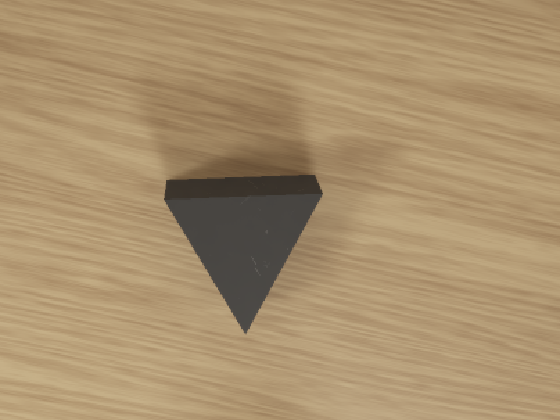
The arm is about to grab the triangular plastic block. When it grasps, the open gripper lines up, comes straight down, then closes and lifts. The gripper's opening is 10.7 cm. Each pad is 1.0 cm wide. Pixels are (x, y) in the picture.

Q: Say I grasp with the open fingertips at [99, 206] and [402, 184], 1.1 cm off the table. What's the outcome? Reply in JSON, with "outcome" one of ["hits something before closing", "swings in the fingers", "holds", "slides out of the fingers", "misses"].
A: {"outcome": "holds"}
